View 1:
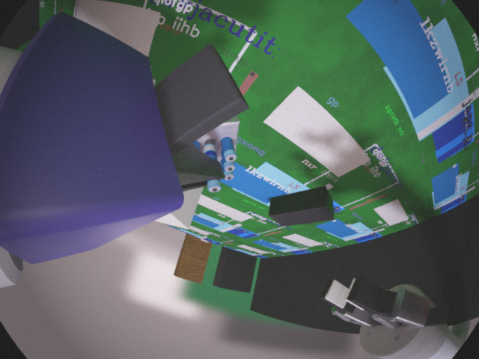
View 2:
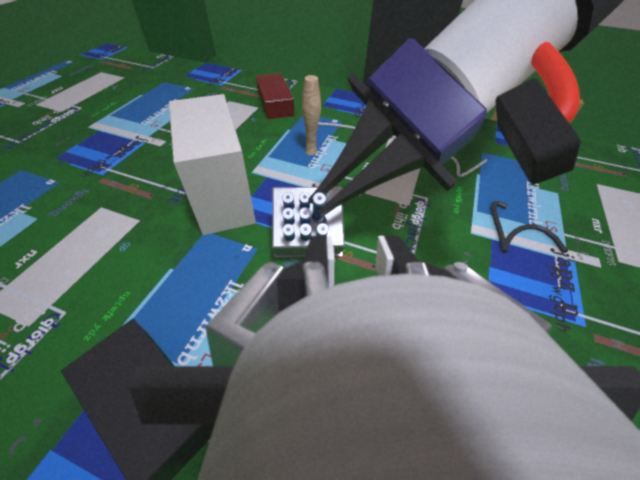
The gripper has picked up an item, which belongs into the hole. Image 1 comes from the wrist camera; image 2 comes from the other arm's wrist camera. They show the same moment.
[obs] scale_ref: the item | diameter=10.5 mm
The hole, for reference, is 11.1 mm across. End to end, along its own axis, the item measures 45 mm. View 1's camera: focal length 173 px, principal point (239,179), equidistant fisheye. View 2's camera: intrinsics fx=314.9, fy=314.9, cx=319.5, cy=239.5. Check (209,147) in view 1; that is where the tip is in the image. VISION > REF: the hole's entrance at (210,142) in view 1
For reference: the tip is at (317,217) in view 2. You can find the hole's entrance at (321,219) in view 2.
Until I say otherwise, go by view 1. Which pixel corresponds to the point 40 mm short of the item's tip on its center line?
(214,184)
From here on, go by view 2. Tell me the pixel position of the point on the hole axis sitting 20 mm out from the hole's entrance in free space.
(322,212)
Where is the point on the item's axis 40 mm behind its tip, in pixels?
(319,200)
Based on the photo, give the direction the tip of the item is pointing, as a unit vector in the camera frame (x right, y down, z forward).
[-0.04, 0.29, 0.96]
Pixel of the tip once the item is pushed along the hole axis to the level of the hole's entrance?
(317,218)
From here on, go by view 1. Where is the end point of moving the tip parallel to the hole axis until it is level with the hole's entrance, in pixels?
(208,145)
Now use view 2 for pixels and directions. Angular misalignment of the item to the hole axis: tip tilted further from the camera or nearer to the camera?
nearer
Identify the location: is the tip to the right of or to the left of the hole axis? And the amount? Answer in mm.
left, 4 mm
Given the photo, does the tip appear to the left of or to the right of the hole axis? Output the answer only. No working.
left
